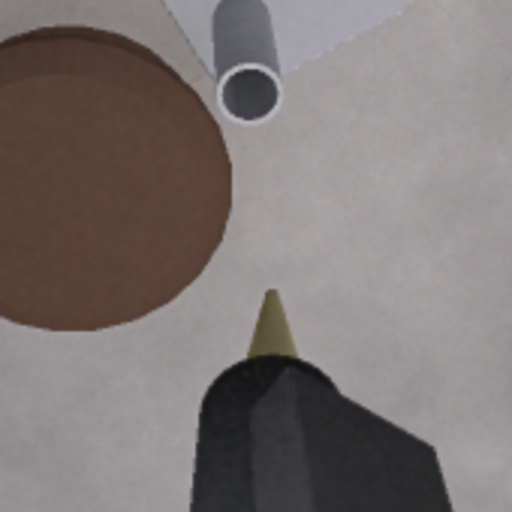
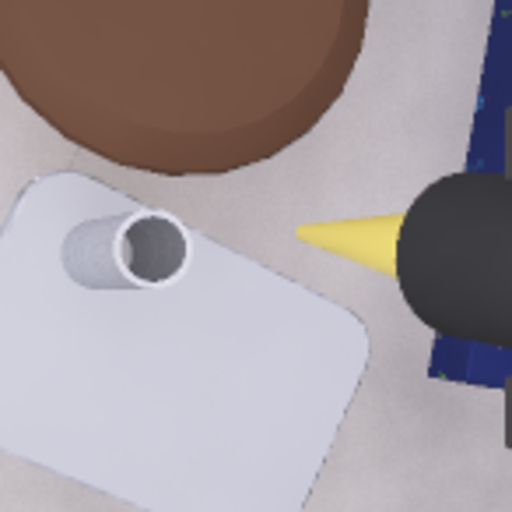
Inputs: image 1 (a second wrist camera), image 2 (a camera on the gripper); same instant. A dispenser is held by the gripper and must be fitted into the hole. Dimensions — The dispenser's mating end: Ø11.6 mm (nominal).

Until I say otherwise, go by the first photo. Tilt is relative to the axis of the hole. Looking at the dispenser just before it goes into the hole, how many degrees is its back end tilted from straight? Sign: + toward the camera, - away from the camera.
+9°

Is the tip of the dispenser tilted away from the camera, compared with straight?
Yes

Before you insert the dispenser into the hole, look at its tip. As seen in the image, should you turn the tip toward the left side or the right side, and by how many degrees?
The left side, 2 degrees

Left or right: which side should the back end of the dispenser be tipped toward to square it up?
Right
